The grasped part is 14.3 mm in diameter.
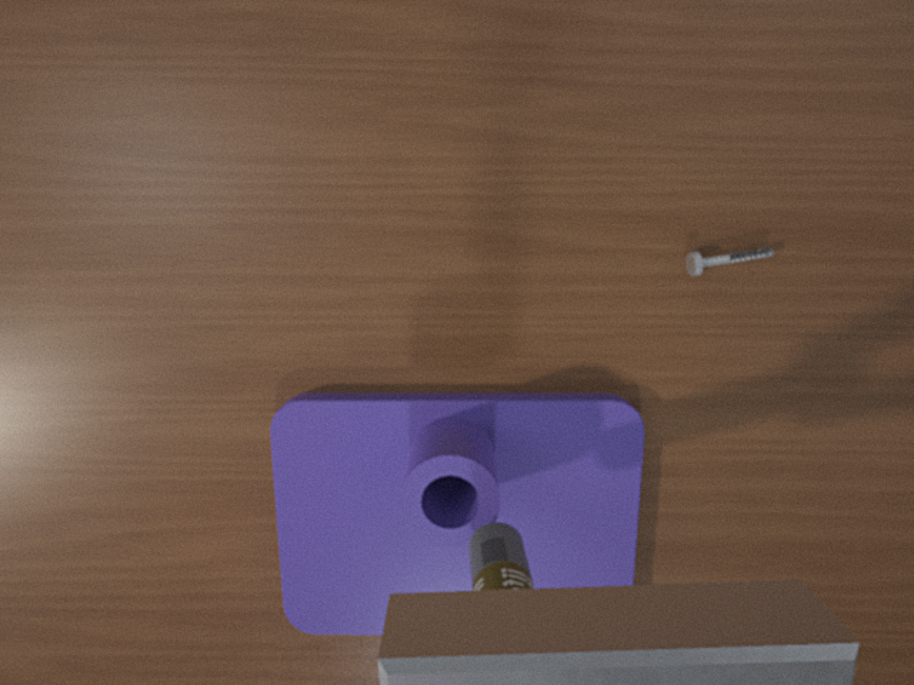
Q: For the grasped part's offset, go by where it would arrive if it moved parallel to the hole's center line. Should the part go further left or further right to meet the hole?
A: left
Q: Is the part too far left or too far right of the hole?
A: right
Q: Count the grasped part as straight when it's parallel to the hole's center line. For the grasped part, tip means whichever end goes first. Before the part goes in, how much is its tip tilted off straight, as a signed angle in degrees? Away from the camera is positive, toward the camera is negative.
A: -3°
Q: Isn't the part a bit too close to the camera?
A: No
